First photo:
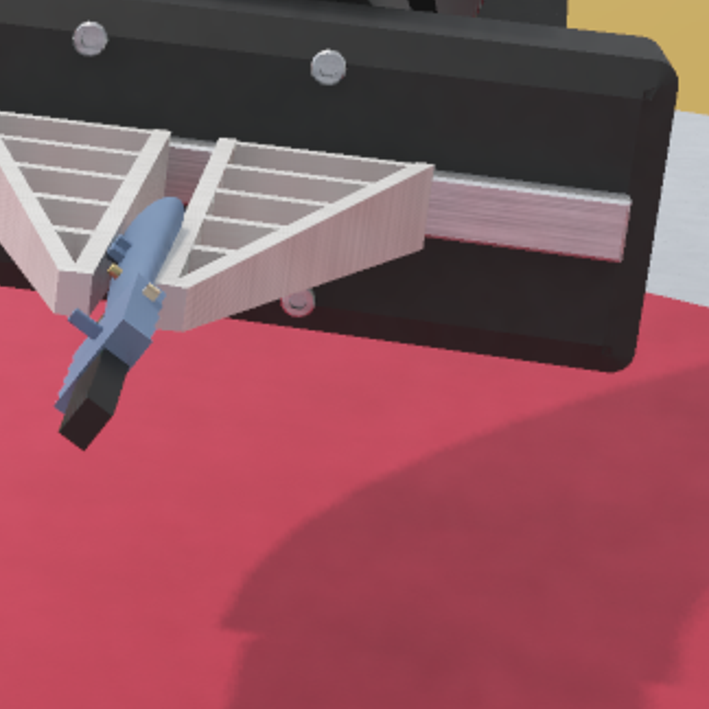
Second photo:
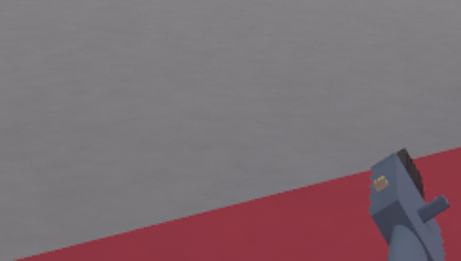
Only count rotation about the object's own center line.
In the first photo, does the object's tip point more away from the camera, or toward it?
Toward
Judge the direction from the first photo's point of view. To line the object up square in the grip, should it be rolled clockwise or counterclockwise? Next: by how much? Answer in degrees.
Counterclockwise, 31 degrees
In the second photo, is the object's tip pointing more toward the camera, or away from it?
Away
